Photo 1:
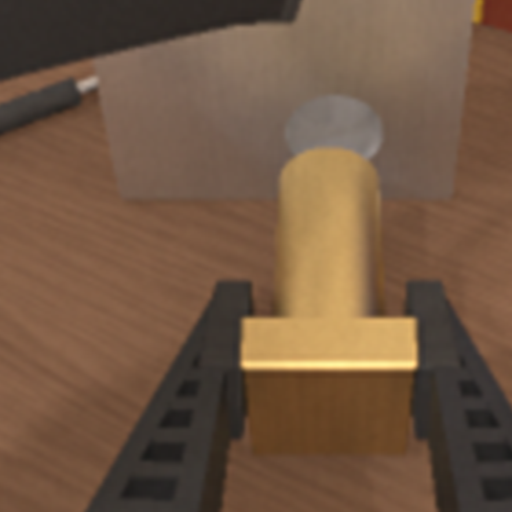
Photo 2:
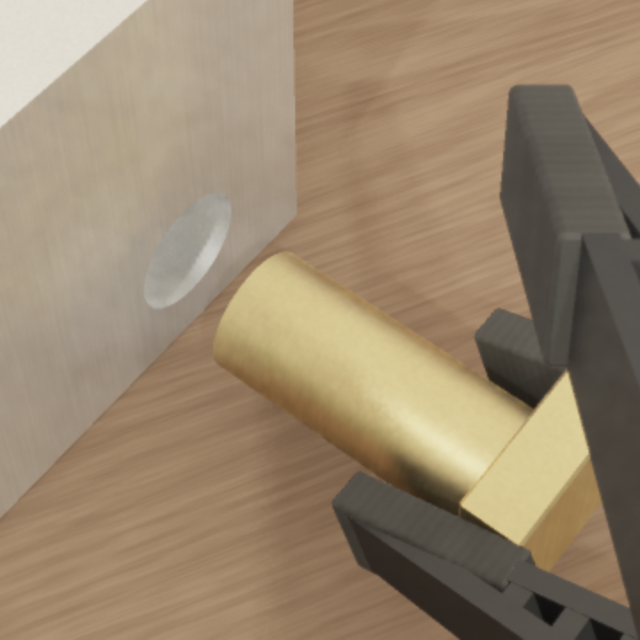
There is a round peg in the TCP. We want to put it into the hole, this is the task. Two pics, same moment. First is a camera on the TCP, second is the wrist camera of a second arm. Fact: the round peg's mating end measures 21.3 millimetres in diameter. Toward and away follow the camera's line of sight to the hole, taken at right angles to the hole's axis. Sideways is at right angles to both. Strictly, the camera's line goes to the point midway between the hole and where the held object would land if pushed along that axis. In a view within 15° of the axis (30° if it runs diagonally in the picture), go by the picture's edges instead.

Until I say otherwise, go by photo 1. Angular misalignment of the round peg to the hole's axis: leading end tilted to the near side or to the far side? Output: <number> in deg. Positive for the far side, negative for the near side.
0
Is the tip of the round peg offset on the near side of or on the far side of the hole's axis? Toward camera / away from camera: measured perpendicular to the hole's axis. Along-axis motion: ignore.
far side
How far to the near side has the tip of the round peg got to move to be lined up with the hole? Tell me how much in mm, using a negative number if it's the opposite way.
1.6
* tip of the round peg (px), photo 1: (329, 185)
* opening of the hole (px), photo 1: (334, 133)
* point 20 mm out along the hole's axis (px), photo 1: (334, 195)
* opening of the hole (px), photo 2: (188, 251)
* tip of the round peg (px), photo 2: (255, 309)
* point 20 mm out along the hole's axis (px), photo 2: (284, 315)
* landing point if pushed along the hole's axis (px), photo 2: (184, 261)
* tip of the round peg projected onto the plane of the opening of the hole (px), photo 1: (329, 139)
